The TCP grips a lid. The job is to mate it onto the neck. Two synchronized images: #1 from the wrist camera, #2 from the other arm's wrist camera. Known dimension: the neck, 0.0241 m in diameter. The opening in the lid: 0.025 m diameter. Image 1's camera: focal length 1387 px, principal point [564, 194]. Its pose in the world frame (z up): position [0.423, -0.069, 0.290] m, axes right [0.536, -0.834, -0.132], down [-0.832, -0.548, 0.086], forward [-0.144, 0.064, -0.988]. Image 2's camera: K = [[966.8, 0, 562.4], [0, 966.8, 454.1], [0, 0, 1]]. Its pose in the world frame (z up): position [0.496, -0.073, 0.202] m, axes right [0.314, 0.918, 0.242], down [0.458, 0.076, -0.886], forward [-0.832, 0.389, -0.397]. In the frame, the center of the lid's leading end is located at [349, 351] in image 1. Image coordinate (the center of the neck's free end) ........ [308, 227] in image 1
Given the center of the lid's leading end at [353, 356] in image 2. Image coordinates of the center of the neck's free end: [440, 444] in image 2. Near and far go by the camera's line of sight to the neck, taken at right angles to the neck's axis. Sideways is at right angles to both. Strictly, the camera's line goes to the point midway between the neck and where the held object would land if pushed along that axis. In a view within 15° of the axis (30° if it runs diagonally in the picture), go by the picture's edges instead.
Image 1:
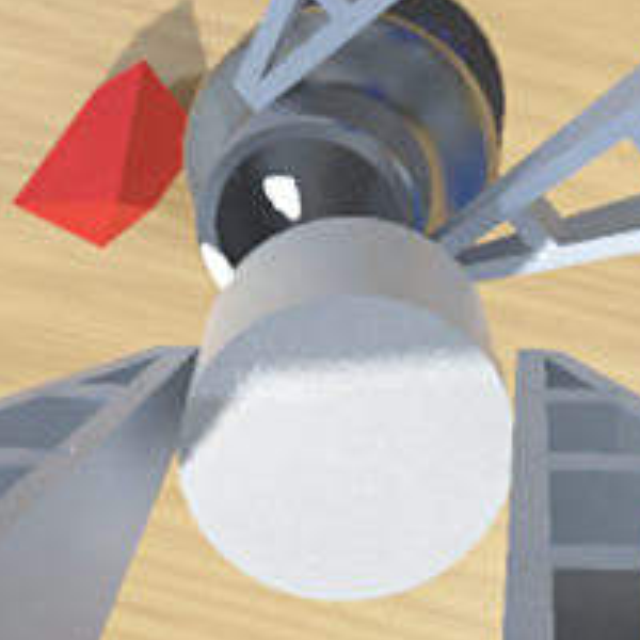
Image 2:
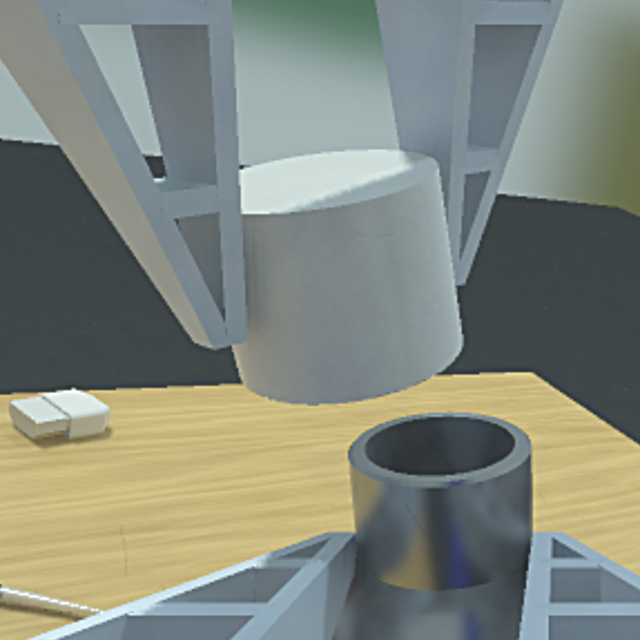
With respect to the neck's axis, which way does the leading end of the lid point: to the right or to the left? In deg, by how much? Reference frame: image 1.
Left, 7°
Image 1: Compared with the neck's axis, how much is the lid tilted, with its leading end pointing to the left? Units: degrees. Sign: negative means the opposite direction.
7
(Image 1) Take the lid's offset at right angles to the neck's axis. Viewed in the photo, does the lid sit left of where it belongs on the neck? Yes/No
No
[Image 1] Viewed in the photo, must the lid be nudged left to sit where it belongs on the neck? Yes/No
Yes
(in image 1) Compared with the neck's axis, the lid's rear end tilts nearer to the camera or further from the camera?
Nearer
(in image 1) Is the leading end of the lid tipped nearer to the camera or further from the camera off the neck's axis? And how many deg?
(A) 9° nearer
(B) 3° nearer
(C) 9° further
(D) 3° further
D
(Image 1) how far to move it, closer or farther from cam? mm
closer, 6.3 mm
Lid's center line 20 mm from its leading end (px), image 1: [350, 438]
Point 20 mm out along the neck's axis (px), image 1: [274, 292]
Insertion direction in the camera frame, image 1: [-0.02, -0.27, 0.96]
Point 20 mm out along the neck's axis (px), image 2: [432, 295]
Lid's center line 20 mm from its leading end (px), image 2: [322, 200]
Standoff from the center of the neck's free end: 11.6 mm
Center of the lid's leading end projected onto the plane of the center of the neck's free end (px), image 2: [361, 439]
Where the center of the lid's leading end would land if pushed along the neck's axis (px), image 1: [363, 310]
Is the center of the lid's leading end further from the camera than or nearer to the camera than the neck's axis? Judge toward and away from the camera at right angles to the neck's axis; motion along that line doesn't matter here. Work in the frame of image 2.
Further
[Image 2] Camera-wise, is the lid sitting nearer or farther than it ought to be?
farther
